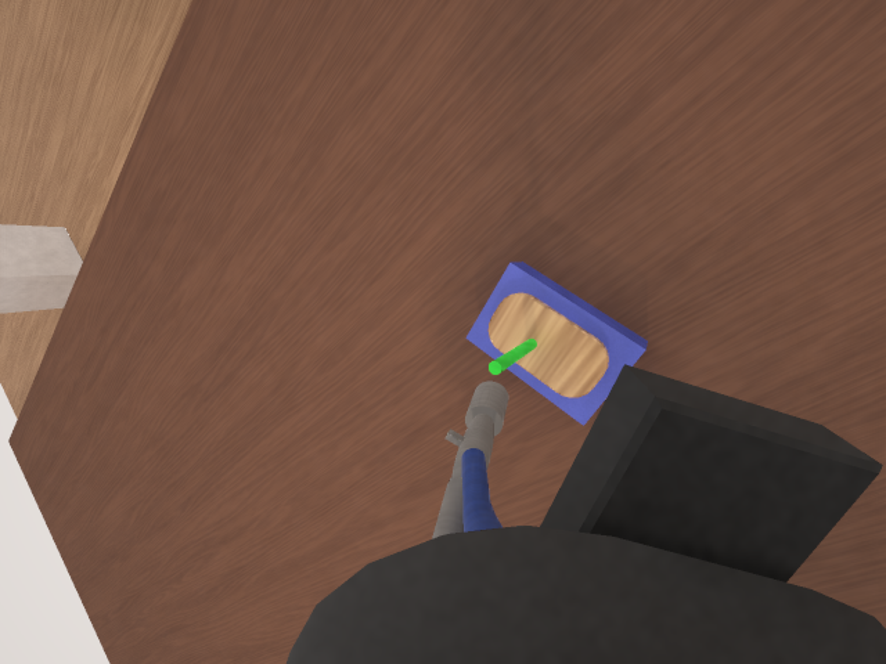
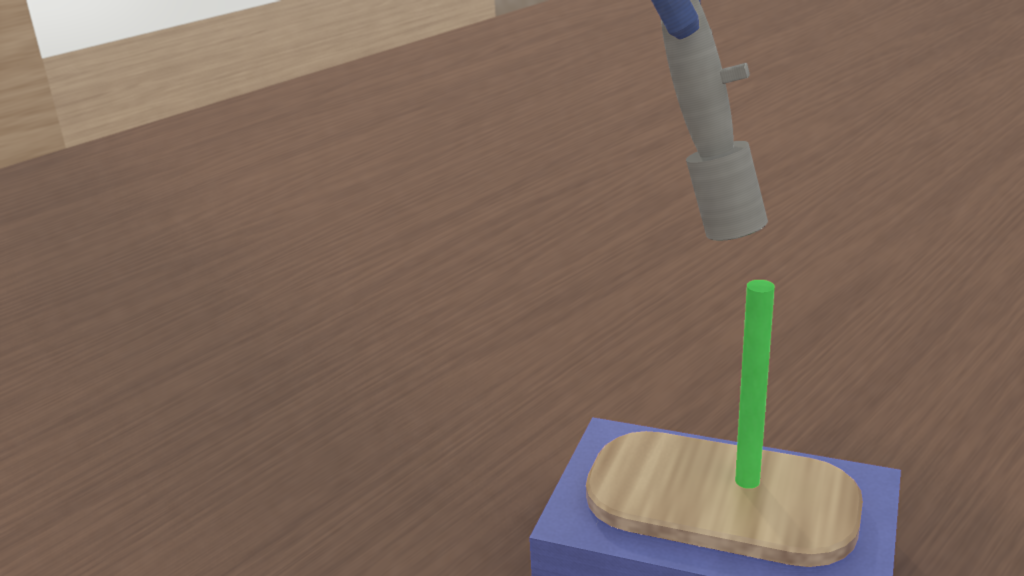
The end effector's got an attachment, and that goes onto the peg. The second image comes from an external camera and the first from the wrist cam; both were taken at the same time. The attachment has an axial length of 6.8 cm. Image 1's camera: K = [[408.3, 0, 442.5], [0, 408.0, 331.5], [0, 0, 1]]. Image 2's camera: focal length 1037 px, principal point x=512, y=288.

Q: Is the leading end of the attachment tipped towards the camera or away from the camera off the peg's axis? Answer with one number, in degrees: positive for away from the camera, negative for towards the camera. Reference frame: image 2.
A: -7
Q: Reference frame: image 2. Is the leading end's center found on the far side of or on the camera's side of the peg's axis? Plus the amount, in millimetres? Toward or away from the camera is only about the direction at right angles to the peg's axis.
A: Far side, 6.0 mm
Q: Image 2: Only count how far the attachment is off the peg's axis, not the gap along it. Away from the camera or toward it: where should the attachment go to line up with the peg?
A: Toward it
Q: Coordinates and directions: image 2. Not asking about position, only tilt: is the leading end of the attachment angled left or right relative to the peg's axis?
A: Right
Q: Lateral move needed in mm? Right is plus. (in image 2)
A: 5.0 mm
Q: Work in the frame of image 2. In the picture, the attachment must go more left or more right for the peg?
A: More right
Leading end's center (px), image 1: x=491, y=395
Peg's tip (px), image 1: x=494, y=368
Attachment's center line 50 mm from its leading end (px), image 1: x=458, y=505
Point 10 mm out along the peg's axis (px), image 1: x=484, y=375
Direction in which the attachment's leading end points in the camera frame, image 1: [0.26, -0.39, 0.89]
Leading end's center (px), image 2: x=737, y=229
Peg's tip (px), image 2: x=760, y=285
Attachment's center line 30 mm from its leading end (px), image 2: x=698, y=78
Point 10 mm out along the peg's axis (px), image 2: x=763, y=238
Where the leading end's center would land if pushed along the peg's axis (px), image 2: x=734, y=270
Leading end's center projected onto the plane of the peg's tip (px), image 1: x=500, y=388
